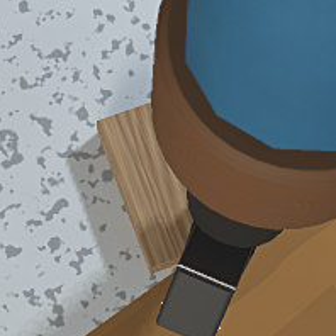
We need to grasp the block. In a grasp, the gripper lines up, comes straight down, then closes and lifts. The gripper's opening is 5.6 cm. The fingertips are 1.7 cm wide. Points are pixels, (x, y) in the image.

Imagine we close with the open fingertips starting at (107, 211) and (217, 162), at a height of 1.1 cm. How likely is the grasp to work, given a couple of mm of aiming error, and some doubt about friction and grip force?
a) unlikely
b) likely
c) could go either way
b
